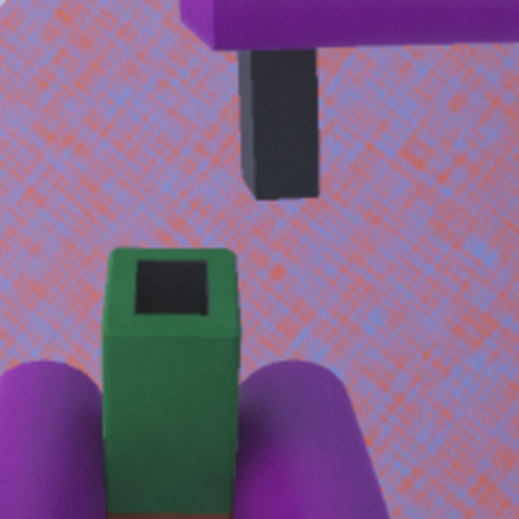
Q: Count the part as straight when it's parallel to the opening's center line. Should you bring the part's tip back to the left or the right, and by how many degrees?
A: The left, 4°
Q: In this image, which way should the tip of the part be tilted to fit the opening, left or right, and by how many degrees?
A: Left, 4 degrees
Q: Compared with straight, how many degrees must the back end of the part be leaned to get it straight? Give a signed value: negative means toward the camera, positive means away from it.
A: -14°
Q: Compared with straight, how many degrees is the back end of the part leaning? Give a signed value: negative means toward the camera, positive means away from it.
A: +14°
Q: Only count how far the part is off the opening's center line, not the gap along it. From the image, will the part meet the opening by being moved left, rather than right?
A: Yes
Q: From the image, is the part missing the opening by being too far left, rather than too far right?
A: No
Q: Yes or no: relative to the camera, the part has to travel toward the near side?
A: No
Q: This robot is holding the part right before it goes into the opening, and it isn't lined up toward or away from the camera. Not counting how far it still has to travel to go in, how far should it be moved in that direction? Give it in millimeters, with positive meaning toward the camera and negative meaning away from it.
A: -5.2 mm
